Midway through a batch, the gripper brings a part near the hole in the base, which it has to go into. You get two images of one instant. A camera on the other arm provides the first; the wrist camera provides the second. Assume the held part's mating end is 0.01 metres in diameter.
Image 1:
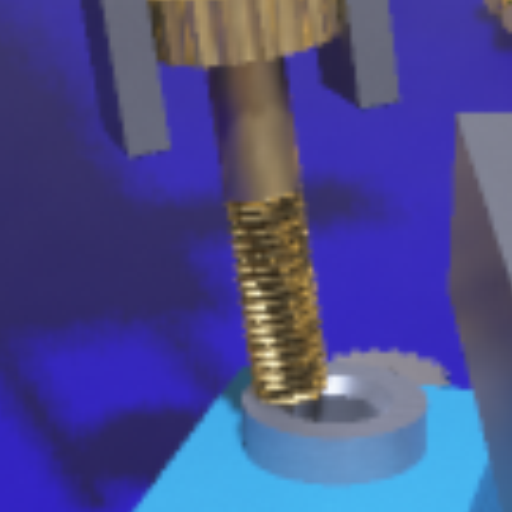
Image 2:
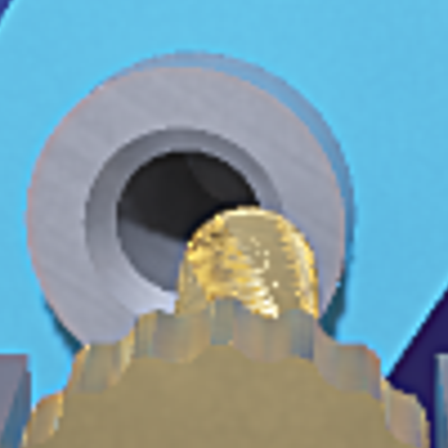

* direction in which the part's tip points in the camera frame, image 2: [0.00, -0.38, 0.92]
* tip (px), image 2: (249, 272)
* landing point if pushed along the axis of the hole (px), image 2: (251, 270)
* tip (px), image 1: (291, 389)
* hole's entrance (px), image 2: (184, 229)
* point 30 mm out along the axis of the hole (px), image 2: (101, 339)
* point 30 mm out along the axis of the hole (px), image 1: (336, 174)
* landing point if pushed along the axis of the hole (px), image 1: (291, 394)
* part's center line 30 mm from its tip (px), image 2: (237, 411)
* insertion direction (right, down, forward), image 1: [0.01, 0.94, 0.34]
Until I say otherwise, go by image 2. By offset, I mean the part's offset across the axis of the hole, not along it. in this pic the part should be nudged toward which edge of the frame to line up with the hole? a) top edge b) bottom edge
a
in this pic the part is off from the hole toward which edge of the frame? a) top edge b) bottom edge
b
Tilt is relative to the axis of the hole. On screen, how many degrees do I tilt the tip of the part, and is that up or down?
2°, down
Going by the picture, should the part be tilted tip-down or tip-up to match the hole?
tip-down
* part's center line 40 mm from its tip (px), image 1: (248, 89)
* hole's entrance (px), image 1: (334, 398)
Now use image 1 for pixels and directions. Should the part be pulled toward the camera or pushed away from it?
pulled
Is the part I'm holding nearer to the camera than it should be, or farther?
It's farther than it should be.
